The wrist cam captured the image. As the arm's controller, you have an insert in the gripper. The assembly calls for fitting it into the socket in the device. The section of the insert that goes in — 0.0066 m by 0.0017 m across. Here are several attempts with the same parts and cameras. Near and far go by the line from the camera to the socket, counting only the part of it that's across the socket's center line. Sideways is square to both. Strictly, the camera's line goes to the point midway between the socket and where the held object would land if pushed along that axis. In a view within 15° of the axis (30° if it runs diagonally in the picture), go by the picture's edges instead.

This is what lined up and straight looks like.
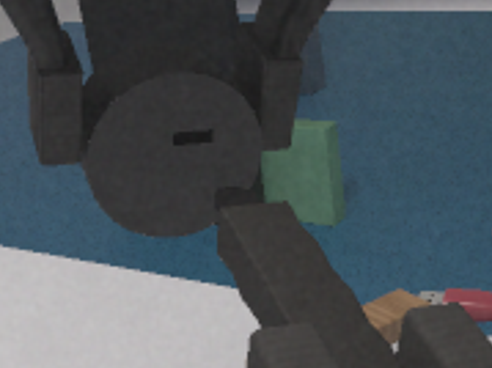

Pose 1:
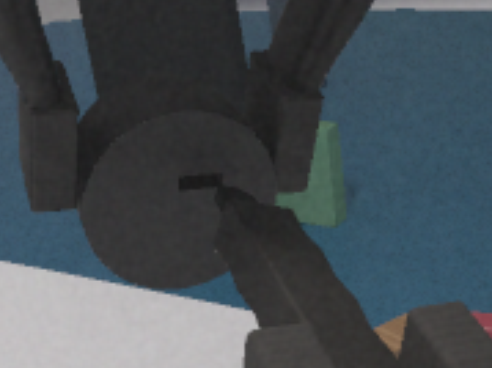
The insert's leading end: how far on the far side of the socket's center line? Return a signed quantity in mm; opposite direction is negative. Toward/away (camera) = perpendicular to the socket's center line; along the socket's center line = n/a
2
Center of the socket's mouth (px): [200, 181]
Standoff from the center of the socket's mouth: 3 mm

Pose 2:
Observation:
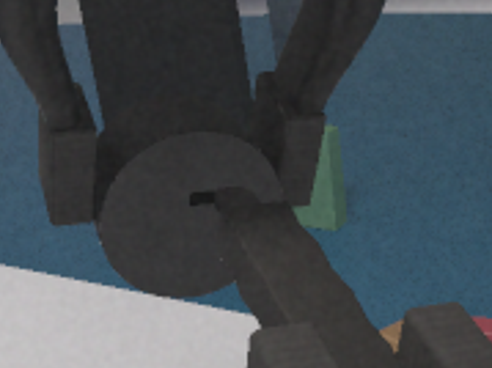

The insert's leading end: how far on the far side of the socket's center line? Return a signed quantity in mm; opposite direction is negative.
-5
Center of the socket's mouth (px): [210, 197]
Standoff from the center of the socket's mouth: 9 mm

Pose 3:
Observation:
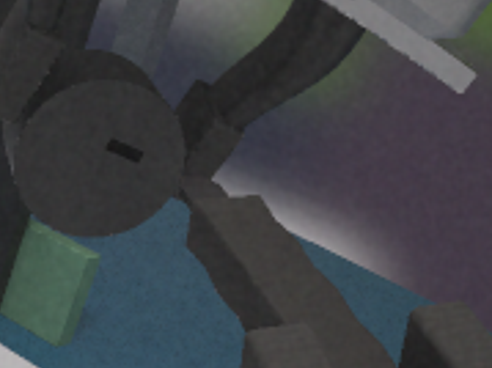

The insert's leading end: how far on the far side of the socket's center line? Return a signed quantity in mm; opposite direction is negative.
-5
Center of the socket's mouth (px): [124, 150]
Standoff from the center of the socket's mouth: 29 mm

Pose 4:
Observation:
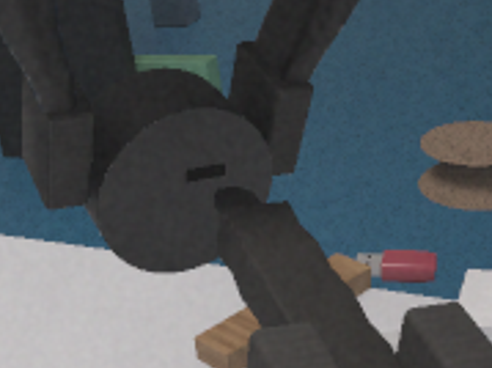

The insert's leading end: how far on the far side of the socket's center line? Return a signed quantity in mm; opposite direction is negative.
-3
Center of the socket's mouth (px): [205, 172]
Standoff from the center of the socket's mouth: 11 mm

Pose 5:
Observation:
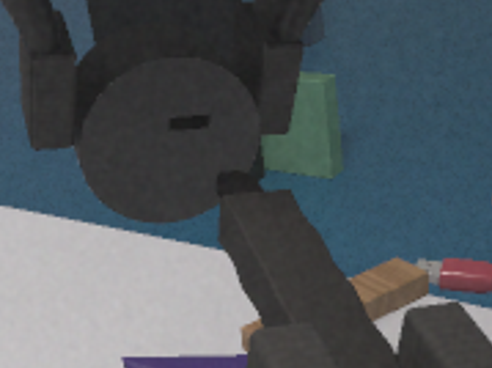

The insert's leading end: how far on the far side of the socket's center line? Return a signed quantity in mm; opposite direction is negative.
1
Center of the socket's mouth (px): [189, 122]
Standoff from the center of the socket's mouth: 18 mm

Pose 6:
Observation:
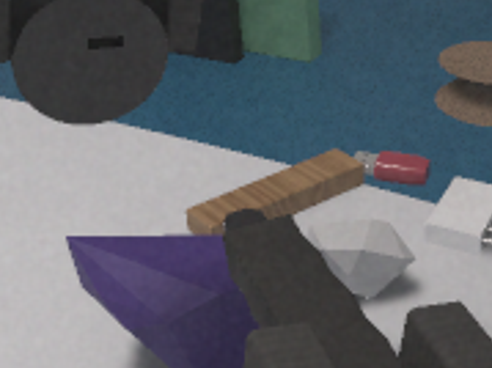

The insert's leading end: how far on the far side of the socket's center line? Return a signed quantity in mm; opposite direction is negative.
5
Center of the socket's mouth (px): [106, 42]
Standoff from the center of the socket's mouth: 57 mm
